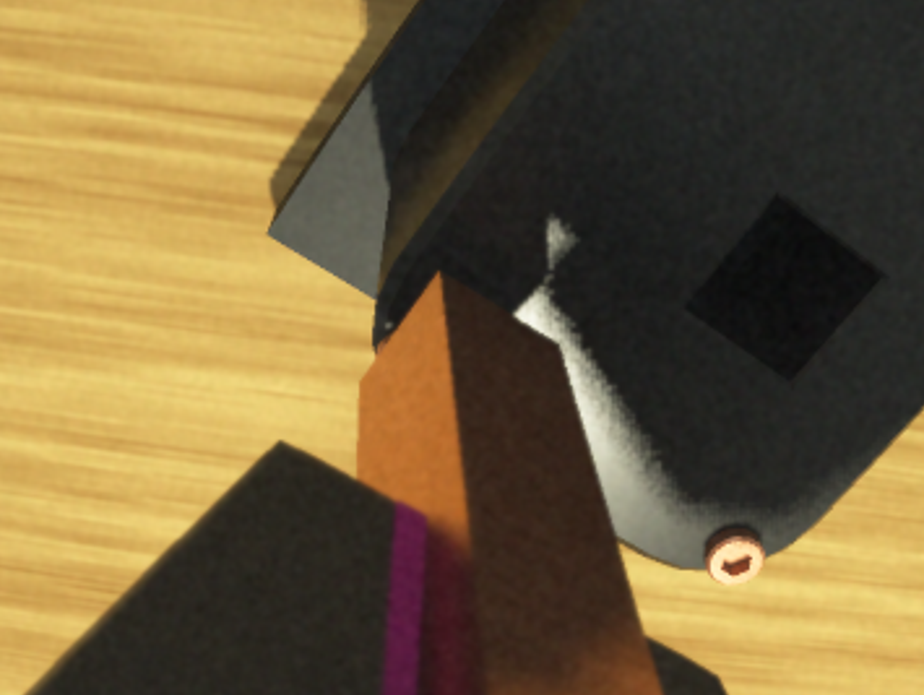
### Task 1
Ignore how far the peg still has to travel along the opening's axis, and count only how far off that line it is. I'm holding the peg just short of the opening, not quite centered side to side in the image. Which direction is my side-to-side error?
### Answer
Leftward.
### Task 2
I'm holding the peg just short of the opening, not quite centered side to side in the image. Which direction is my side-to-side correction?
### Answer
Rightward.
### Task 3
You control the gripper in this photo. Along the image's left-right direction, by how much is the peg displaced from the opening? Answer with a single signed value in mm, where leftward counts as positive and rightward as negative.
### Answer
+26.2 mm
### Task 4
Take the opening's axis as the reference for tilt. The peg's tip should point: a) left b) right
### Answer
b
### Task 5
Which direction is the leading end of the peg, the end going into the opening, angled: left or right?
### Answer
left
